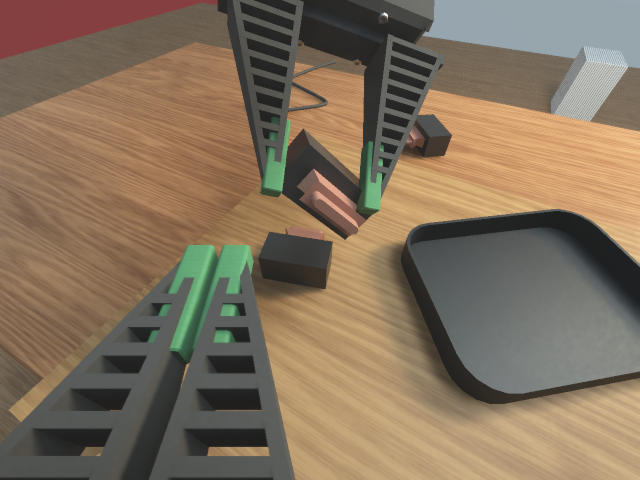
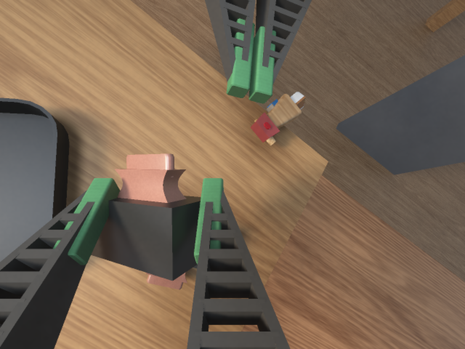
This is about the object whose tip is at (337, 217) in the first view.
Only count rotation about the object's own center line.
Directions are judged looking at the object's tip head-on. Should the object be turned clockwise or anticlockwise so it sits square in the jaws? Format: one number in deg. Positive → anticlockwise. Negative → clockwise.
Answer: 27
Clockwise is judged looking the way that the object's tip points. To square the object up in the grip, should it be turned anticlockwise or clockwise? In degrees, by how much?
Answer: 27° clockwise
